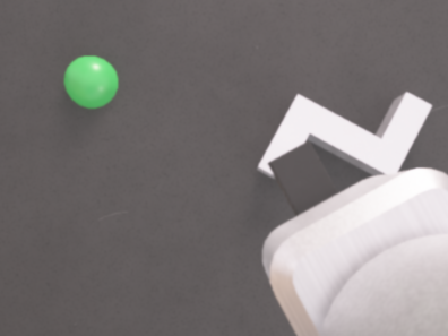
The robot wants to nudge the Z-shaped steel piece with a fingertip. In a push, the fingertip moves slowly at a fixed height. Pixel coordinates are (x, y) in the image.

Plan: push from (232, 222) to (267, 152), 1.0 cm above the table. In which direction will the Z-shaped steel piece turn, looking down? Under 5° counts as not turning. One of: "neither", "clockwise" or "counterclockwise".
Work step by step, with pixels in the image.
In the image, it goes mostly up.
The center of mass is at (341, 138).
The push's line passes left of the center of mass.
Pushing up, left of the center of mass, turns it clockwise.
Answer: clockwise
